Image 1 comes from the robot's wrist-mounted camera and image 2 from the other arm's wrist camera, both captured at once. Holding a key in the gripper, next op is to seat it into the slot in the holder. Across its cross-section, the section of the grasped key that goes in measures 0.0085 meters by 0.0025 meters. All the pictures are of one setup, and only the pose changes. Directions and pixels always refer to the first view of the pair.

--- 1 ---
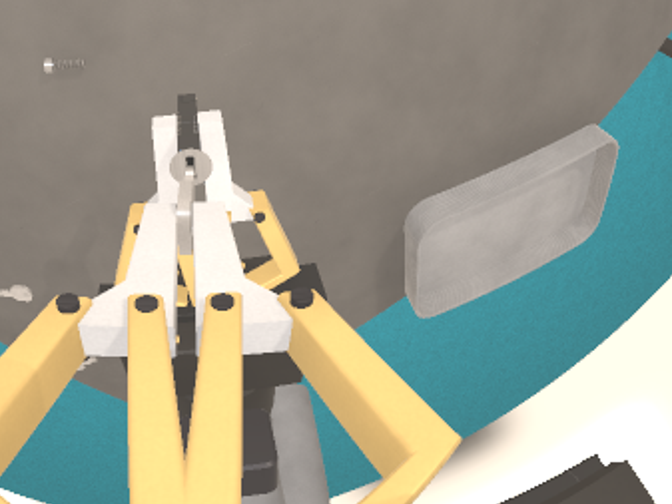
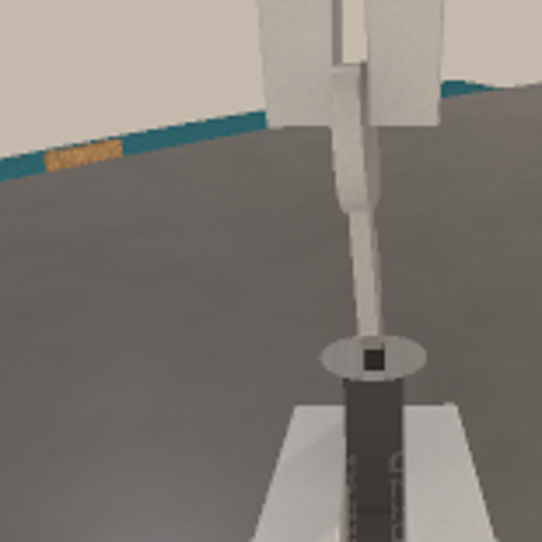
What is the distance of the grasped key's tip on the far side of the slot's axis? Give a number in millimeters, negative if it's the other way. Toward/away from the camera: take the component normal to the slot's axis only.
0
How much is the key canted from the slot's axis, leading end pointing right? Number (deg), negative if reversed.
4
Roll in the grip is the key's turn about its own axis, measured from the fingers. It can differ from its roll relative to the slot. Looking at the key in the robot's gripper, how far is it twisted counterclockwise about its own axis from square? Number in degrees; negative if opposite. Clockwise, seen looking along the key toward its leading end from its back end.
0
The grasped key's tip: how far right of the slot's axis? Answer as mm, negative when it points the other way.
0

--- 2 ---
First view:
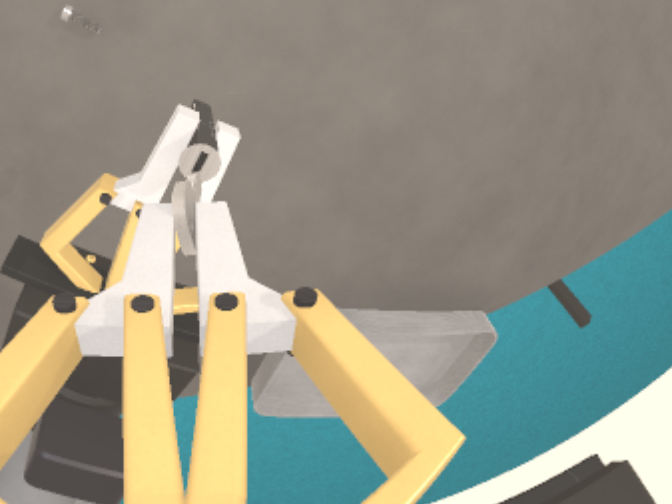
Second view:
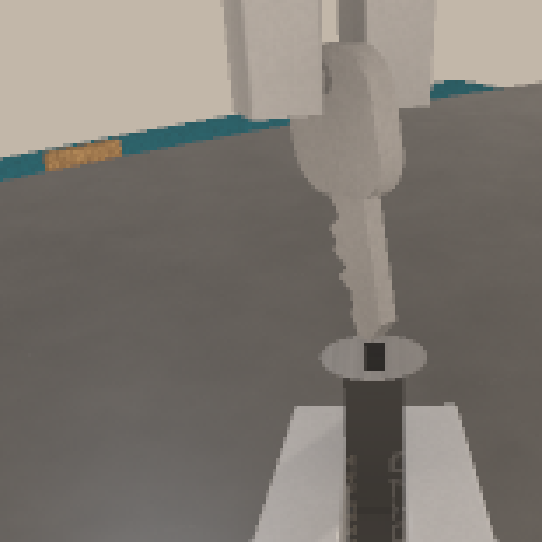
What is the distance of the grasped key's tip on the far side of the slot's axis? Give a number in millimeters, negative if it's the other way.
2
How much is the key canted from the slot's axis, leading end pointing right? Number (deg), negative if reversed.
6
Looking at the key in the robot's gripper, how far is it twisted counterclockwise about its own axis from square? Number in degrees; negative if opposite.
12
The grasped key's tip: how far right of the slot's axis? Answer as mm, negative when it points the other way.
-1

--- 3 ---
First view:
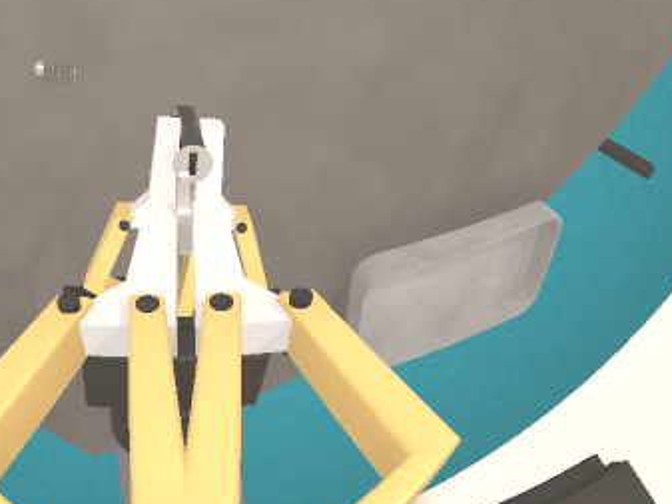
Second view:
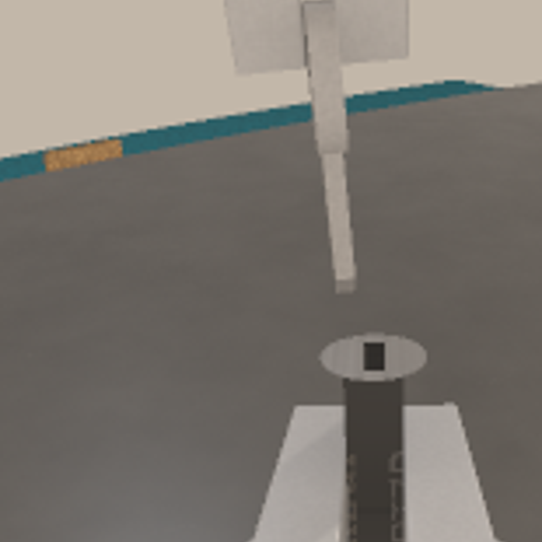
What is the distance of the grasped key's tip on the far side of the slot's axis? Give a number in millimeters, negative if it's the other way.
-2
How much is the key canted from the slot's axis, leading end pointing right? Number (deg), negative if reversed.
4
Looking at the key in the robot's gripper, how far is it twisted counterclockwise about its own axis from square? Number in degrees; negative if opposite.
1
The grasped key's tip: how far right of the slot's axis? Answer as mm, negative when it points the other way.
-3
